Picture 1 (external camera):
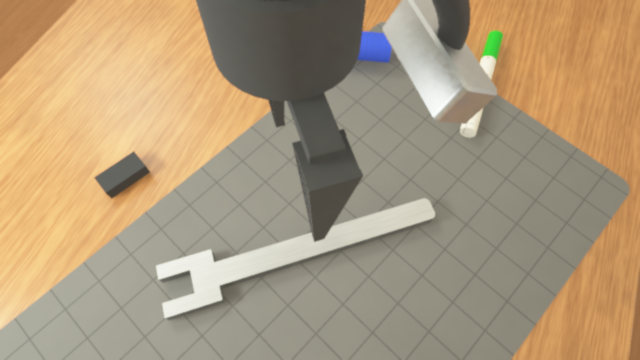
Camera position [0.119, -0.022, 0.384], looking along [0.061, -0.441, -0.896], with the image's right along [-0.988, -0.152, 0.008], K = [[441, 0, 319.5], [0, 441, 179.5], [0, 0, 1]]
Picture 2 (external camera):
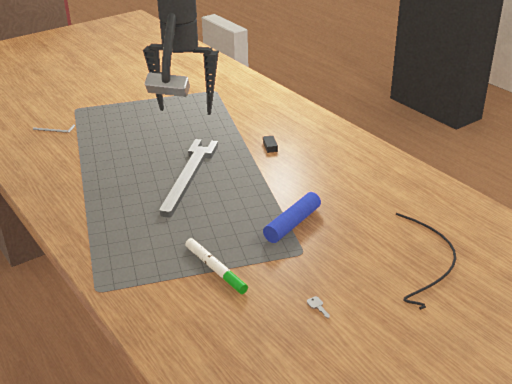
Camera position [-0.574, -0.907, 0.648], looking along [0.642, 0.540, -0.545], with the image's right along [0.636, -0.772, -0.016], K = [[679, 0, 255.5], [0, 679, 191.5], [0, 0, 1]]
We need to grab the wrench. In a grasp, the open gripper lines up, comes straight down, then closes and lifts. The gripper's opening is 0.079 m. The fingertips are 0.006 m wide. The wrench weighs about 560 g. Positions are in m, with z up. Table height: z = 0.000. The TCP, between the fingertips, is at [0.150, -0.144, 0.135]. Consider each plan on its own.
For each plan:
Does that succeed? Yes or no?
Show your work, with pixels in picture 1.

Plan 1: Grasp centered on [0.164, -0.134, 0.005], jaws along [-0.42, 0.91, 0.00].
Open fingertips: [274, 210] and [296, 293]
Their height above the table: 0.005 m
Way in: clear.
The fingers overlap it by 0.007 m from their tips.
Width at the pads: 0.020 m
Once gripped, the pads press on it head-on.
Weight: about 560 g
Center of mass: [290, 253], 0.004 m horizontally from the middle of where it's gripped
The pads can hold that.
Answer: Yes

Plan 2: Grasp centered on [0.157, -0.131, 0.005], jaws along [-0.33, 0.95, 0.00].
Open fingertips: [286, 214] and [299, 300]
Their height above the table: 0.005 m
Way in: clear.
The fingers overlap it by 0.007 m from their tips.
Width at the pads: 0.021 m
Once gripped, the pads press on it about 5° from head-on.
Weight: about 560 g
Center of mass: [290, 253], 0.002 m horizontally from the middle of where it's gripped
The pads can hold that.
Answer: Yes
